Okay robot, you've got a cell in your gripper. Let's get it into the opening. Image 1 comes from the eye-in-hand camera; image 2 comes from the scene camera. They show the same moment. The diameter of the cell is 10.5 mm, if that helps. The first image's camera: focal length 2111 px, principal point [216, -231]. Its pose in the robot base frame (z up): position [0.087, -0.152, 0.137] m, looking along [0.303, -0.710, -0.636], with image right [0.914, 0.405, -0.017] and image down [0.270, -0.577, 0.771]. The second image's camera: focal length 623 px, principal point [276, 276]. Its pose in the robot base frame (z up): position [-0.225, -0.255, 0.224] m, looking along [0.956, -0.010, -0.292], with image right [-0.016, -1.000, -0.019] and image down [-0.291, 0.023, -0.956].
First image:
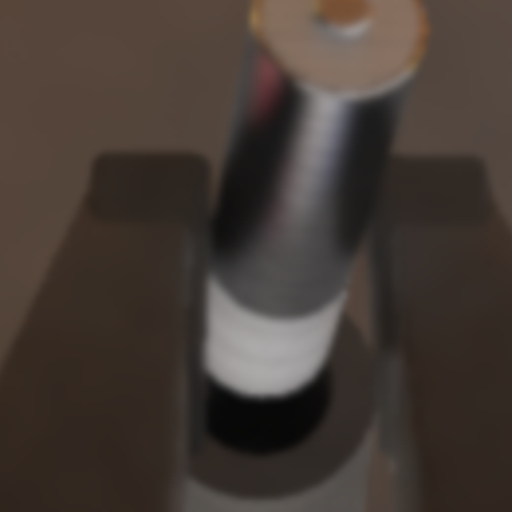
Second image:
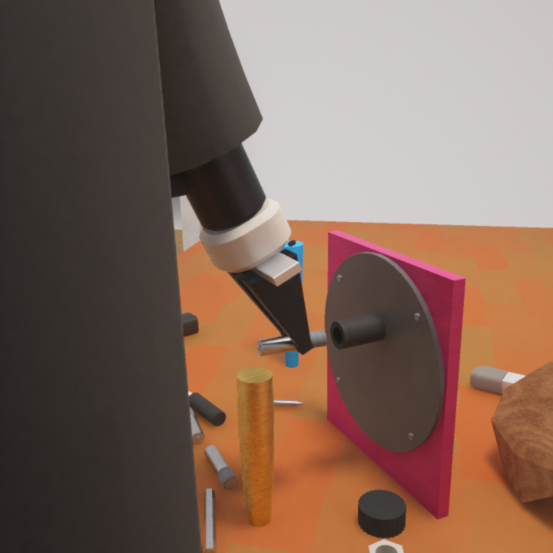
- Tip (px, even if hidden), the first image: [260, 330]
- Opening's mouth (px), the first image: [259, 384]
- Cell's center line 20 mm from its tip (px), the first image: [292, 206]
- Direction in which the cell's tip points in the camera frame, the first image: [-0.09, 0.63, 0.77]
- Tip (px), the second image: [323, 338]
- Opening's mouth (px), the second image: [337, 335]
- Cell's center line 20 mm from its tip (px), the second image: [295, 342]
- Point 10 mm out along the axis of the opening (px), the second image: [324, 338]
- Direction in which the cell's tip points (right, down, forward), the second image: [0.94, -0.11, 0.32]
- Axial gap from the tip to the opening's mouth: 10.3 mm
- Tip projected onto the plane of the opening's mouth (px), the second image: [337, 335]
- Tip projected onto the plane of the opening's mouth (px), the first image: [259, 386]
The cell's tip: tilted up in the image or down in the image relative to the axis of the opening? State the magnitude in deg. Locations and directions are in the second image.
3° down
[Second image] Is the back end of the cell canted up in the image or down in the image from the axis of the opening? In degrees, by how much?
3° up
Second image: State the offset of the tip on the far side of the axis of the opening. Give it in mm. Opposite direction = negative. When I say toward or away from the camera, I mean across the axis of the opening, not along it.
-0.1
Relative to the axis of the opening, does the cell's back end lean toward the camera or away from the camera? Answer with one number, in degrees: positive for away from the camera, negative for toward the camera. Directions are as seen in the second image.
+5
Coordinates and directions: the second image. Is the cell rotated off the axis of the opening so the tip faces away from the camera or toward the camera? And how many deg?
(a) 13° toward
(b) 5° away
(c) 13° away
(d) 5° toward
d
